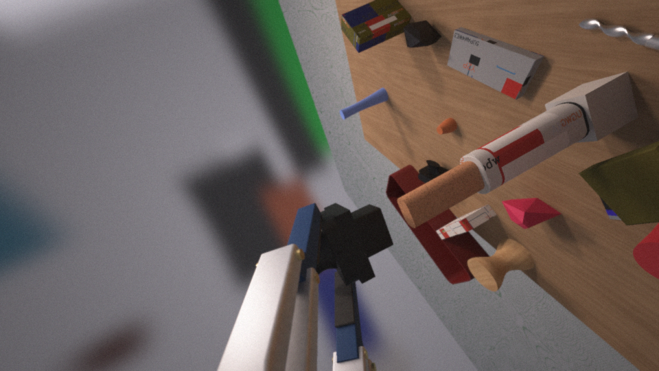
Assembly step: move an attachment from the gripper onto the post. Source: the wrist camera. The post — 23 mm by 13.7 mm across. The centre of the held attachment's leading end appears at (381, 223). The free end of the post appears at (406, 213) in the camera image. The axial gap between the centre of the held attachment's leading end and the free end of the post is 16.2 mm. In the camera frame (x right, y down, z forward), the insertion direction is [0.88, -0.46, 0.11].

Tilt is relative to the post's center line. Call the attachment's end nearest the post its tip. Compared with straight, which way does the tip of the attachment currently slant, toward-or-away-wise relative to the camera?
Away from the camera
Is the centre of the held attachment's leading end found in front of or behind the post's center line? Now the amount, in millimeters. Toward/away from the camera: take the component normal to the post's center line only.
12 mm behind
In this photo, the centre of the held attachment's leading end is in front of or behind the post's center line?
behind
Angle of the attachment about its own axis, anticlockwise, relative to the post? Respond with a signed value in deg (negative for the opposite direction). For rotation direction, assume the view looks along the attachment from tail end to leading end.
0.1
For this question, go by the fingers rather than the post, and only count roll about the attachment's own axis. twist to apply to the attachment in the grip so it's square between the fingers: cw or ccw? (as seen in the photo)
cw
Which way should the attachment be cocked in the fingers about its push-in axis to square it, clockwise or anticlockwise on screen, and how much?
clockwise, 15.6°
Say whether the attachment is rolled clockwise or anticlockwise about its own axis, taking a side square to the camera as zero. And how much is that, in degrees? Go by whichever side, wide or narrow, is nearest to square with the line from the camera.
22.5° clockwise
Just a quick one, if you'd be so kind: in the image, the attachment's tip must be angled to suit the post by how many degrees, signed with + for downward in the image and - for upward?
-3.0°
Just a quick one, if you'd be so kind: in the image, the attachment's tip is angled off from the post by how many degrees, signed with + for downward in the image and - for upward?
+3.0°
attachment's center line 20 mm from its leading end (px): (357, 235)
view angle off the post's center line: 71.0°
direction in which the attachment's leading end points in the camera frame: [0.90, -0.39, 0.20]
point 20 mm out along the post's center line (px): (381, 227)
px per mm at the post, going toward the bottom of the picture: 1.5
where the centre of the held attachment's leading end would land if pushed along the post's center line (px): (399, 213)
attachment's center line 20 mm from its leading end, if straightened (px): (357, 236)
